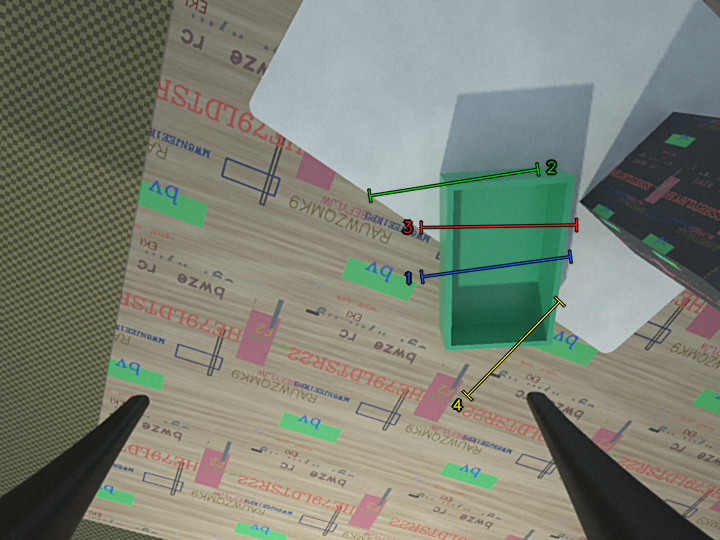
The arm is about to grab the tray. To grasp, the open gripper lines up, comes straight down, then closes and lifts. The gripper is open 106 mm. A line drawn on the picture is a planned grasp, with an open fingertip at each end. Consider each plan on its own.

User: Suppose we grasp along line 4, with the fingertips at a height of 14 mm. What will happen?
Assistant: A finger catches its edge, and pushes it aside.

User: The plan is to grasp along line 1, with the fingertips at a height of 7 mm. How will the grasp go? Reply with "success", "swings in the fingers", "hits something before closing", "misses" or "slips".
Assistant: success
